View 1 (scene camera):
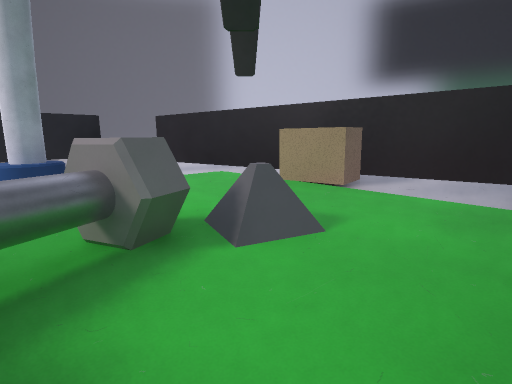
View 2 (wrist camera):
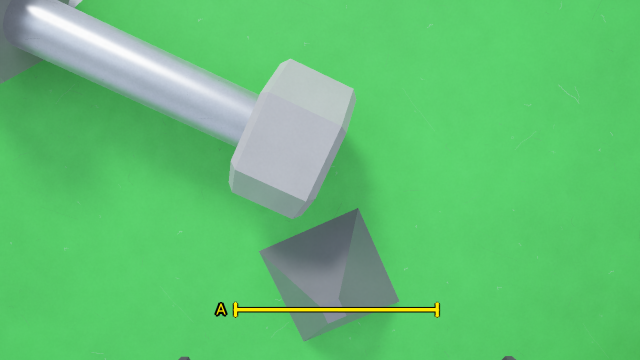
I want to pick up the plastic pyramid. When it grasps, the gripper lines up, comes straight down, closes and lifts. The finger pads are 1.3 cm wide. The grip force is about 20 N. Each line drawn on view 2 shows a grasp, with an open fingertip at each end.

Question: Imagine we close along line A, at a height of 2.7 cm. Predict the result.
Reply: It slips out of the fingers as they lift.
